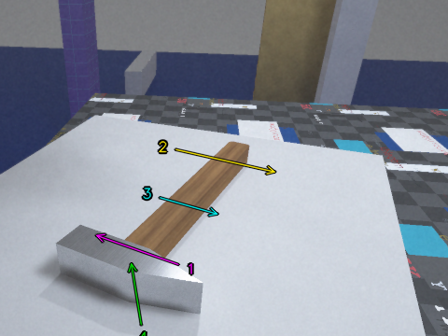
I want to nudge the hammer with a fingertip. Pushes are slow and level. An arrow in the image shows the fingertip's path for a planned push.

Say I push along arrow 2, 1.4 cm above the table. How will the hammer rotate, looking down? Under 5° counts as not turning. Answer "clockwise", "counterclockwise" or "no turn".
clockwise
